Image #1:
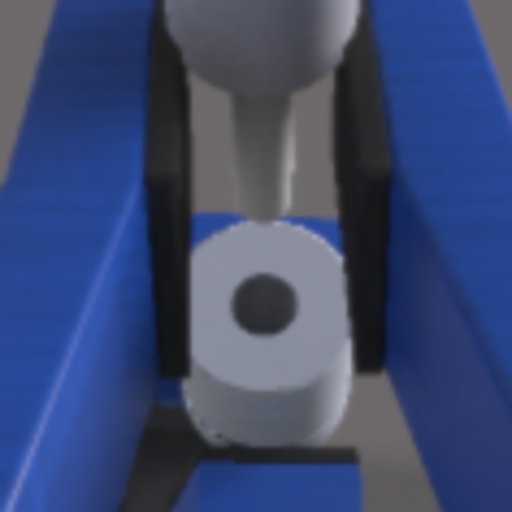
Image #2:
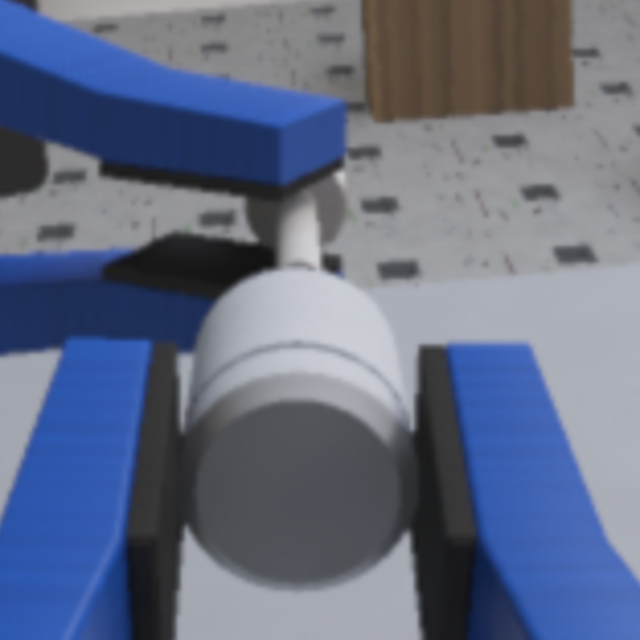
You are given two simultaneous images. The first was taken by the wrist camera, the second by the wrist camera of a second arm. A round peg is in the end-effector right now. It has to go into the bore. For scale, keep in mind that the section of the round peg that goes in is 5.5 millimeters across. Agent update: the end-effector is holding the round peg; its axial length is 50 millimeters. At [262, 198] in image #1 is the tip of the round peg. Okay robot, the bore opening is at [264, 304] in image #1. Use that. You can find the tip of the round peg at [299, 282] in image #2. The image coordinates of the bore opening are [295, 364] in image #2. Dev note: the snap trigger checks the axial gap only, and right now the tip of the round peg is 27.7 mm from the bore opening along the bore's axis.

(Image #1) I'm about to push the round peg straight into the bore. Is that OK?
Yes. It's lined up and straight, so guide it straight in.
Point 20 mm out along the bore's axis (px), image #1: [263, 235]
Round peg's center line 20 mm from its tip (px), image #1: [261, 103]
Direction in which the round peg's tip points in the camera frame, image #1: [-0.03, 0.58, 0.81]
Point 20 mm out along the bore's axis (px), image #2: [294, 303]
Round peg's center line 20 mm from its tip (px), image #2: [297, 236]
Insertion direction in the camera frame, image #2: [0.05, 0.27, -0.96]
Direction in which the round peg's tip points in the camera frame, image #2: [0.05, 0.27, -0.96]
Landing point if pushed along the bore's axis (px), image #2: [301, 364]
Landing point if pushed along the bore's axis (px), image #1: [264, 299]
